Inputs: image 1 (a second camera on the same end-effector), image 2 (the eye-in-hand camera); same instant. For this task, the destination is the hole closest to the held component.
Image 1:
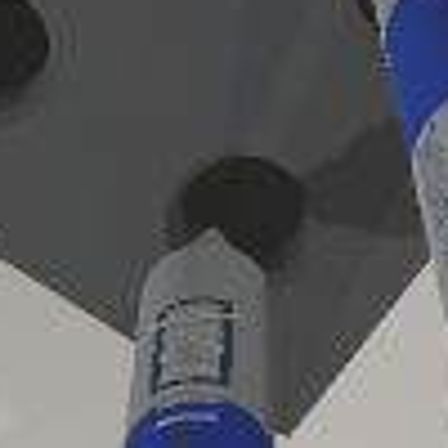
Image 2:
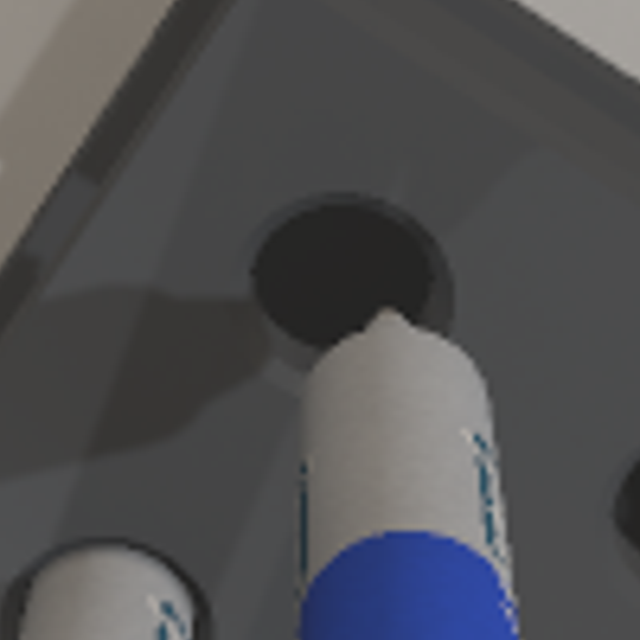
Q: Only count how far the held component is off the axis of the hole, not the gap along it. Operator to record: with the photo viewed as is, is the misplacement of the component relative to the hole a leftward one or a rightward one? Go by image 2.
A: Rightward
